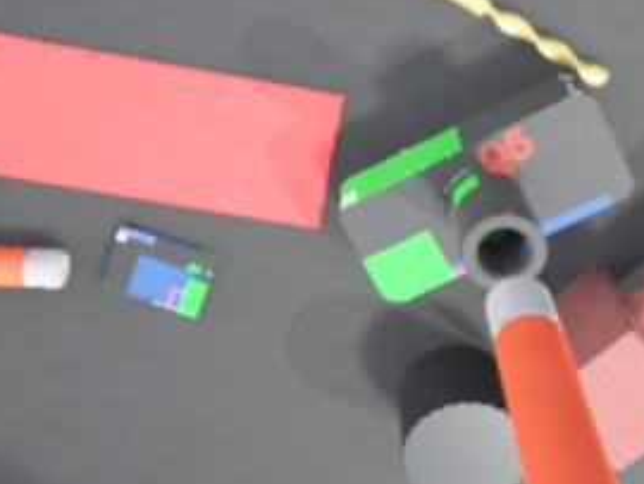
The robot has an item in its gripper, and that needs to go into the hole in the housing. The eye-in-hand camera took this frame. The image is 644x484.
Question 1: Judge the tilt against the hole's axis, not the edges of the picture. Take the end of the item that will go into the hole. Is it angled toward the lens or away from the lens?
Toward the lens

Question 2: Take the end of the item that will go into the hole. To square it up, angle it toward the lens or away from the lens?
Away from the lens

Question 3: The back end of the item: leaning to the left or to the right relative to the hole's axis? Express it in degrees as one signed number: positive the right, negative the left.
-1.1

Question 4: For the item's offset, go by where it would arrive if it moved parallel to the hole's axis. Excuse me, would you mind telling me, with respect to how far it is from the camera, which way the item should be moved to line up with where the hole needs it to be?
Farther from the camera

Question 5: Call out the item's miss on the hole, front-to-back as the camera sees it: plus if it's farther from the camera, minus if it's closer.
-27.1 mm

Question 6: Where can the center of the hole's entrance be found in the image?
(504, 253)

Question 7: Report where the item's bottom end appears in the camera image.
(517, 300)

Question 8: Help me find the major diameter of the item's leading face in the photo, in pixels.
54 px

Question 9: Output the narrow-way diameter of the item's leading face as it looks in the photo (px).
44 px

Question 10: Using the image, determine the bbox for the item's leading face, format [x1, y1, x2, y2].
[490, 277, 544, 322]

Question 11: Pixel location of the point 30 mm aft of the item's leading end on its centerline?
(552, 422)

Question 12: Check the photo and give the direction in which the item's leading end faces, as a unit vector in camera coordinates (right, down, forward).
[0.01, -0.37, 0.93]

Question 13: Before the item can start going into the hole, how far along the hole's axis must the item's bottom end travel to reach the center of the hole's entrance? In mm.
61.4 mm

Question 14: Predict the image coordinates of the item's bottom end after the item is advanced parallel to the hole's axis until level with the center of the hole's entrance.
(473, 163)

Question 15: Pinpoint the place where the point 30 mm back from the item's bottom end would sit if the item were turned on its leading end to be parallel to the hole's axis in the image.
(554, 415)

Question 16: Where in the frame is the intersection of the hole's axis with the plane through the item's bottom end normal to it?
(557, 416)
